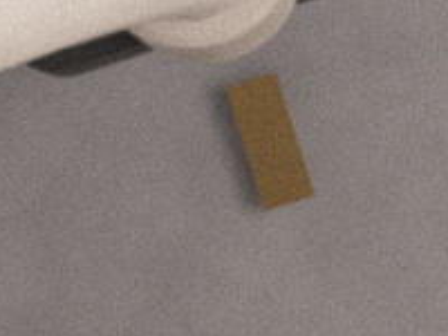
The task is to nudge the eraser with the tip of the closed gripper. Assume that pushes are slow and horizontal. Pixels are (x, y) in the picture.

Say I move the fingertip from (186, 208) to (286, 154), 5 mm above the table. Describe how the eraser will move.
It slides, and turns counterclockwise by about 30° (seen from above).
